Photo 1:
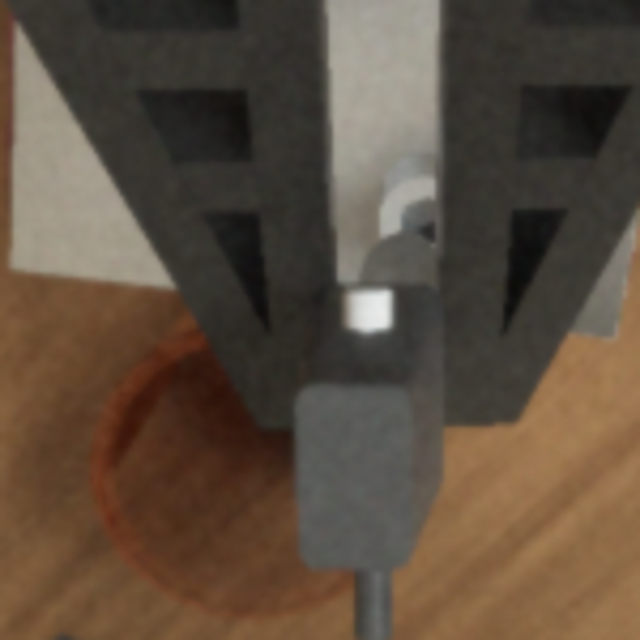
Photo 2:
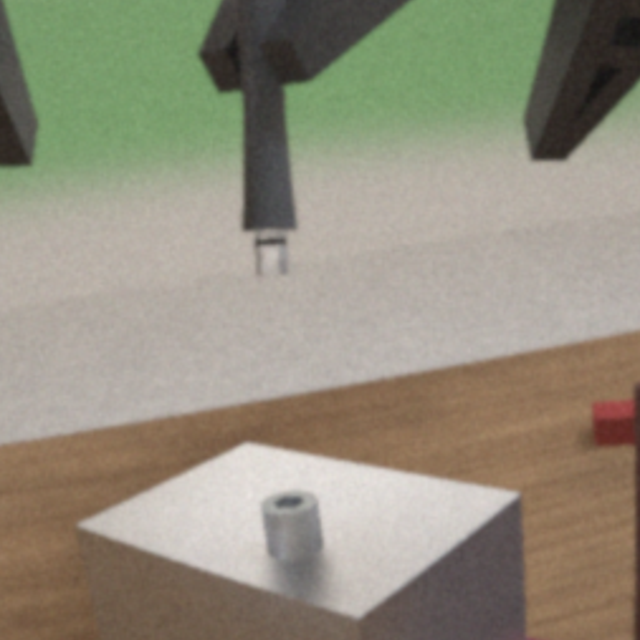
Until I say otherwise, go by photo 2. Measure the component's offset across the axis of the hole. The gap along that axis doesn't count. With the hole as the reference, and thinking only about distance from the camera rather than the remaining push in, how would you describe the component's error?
Further from the camera than the target
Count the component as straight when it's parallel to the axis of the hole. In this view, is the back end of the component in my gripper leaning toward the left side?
No
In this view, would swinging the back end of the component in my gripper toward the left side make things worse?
No
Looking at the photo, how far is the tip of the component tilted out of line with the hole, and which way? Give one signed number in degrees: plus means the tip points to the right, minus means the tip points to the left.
-5°
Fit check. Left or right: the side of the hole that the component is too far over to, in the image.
Right
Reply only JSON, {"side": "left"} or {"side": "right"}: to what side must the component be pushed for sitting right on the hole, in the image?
{"side": "left"}
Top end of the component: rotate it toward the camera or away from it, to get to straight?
Toward
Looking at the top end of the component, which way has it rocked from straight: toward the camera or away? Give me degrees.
Away from the camera, 11°
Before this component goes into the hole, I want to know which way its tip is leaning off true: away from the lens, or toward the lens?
Toward the lens
